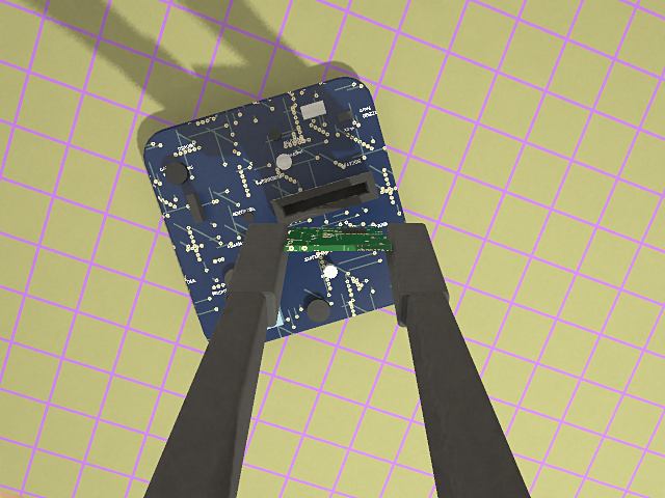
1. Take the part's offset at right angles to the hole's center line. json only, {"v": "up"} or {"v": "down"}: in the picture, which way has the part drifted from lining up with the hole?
{"v": "down"}

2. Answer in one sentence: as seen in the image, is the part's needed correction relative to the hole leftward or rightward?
Its needed correction is leftward.

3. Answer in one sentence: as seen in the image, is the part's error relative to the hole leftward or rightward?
Its error is rightward.

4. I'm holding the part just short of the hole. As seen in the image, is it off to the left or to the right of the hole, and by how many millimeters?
To the right, 2.8 mm

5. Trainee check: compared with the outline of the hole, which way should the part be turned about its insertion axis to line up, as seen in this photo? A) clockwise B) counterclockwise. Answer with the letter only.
B
